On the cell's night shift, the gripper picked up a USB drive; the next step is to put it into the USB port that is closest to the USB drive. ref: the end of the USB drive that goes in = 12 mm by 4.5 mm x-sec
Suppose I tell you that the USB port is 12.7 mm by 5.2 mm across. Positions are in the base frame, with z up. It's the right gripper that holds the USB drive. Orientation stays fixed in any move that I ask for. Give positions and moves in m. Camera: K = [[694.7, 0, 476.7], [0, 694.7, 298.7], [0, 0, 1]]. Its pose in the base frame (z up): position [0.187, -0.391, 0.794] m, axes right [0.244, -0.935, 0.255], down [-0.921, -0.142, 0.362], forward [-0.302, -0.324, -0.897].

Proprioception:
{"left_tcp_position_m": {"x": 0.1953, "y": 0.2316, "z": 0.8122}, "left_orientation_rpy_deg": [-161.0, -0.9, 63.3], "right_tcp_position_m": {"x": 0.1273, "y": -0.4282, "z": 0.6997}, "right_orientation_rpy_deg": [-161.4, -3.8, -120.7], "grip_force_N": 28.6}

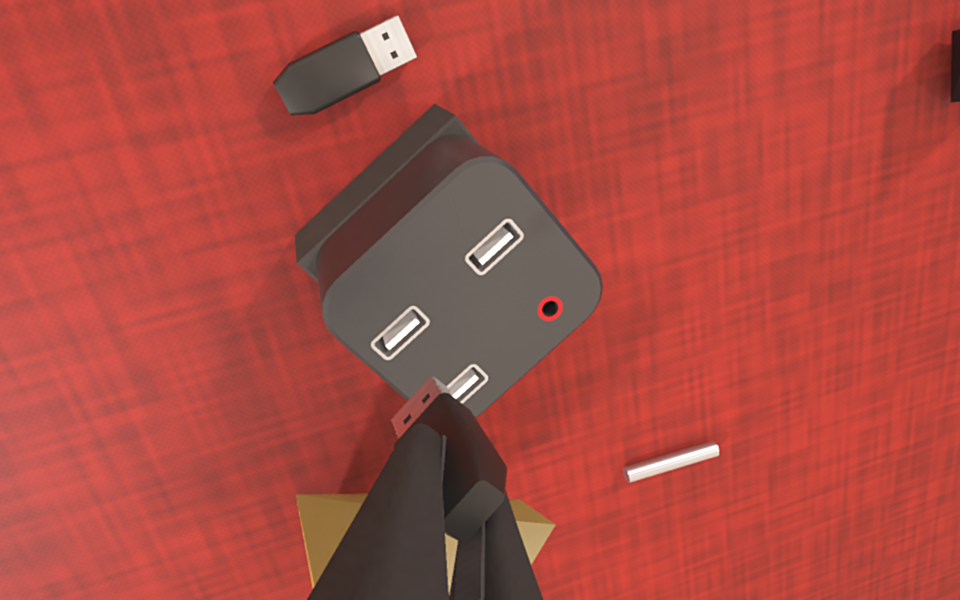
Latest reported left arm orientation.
[-161.0, -0.9, 63.3]
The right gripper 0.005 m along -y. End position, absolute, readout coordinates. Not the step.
{"x": 0.1273, "y": -0.4332, "z": 0.6997}
